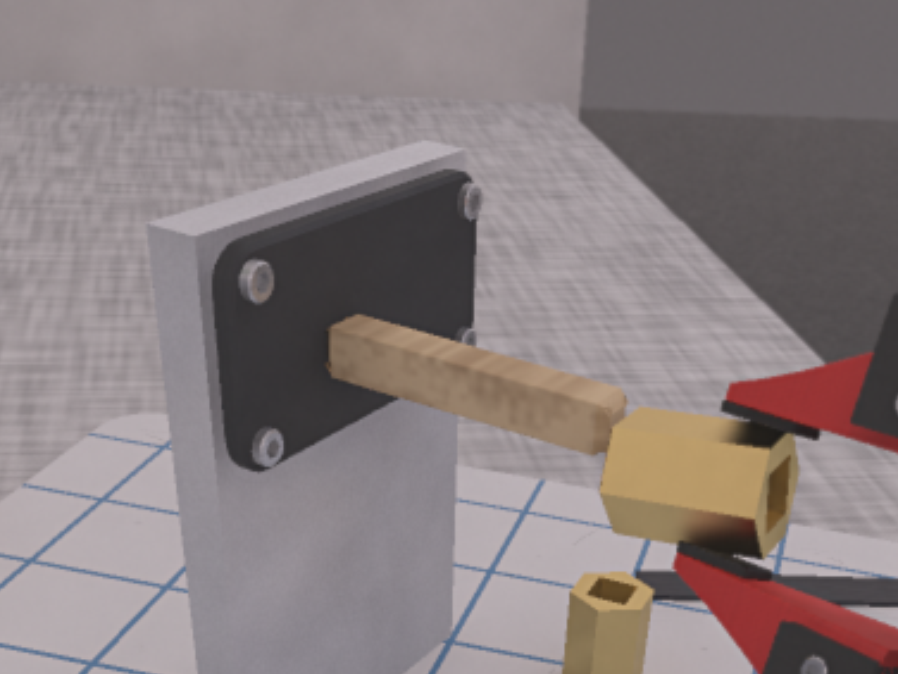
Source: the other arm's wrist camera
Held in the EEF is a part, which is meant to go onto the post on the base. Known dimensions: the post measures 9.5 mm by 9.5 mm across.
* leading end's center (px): (625, 470)
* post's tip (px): (617, 425)
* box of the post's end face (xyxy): [604, 396, 629, 454]
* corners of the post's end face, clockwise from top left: (609, 410), (629, 396), (624, 439), (604, 454)
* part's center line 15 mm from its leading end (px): (711, 483)
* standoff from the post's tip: 8.4 mm
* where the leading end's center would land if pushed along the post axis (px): (579, 456)
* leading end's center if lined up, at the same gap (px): (661, 438)
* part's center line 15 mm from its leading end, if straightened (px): (710, 495)

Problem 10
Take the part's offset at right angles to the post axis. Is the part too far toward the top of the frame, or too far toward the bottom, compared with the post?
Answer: Too far toward the bottom

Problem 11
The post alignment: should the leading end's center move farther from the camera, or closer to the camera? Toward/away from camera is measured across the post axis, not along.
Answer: farther

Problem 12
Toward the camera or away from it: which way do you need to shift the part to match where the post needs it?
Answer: Away
